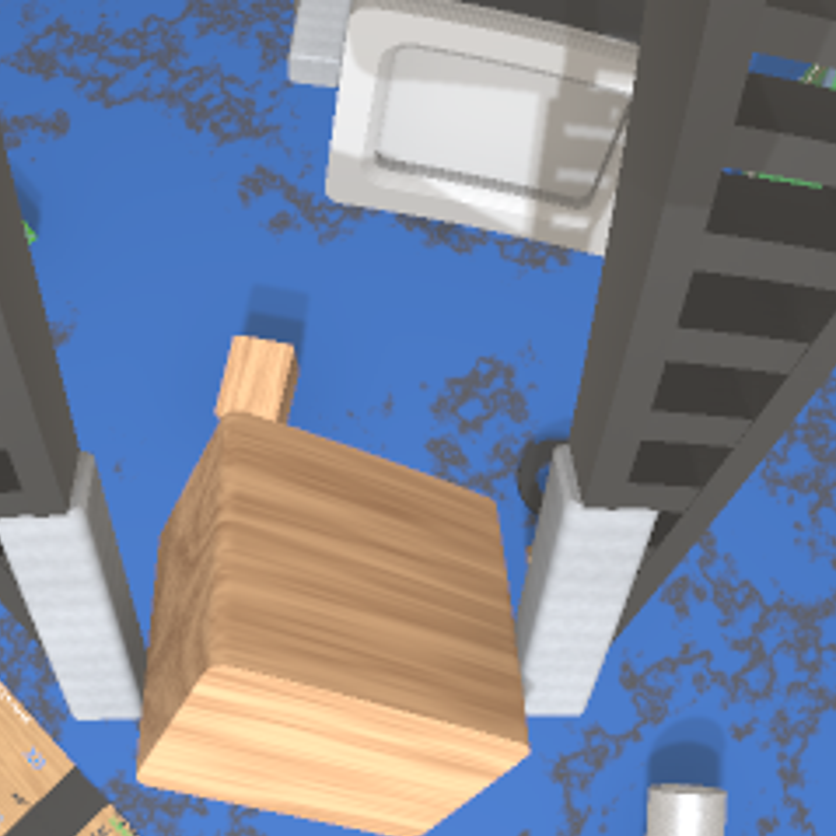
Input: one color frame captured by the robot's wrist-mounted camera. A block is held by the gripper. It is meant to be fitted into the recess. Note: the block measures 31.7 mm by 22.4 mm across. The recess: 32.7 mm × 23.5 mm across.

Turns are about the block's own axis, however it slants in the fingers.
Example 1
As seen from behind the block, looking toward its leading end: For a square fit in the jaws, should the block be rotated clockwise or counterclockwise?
counterclockwise
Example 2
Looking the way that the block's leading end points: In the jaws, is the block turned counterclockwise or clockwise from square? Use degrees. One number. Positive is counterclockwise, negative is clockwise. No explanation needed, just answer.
-26
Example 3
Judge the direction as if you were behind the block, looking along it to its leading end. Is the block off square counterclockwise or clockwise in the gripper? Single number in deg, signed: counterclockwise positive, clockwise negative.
-26
